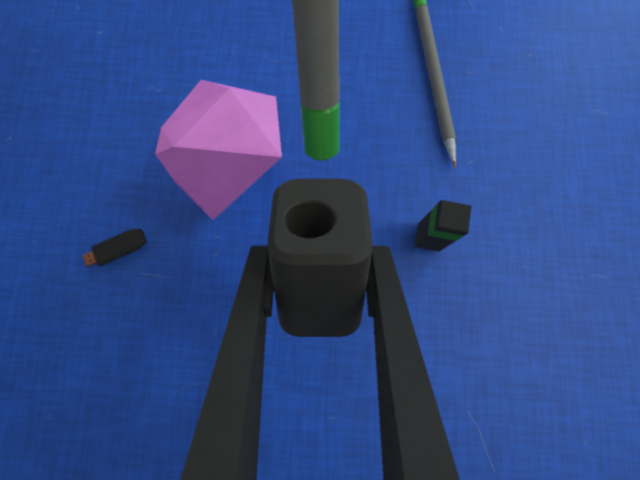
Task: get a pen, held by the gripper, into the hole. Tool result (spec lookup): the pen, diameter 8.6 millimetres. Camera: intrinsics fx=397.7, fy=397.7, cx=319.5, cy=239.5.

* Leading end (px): (321, 152)
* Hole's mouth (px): (309, 218)
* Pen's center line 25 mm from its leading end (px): (317, 48)
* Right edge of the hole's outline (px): (335, 217)
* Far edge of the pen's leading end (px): (321, 144)
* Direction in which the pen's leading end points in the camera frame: [0.04, 0.67, 0.74]
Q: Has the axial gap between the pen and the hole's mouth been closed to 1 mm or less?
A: No
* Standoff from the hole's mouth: 26.7 mm
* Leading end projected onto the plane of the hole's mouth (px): (321, 227)
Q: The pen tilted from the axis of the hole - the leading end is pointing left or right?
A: Right
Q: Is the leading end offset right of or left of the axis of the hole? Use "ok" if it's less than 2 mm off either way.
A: Right
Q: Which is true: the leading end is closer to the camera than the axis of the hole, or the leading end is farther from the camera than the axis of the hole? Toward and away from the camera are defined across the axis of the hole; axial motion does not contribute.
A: Closer
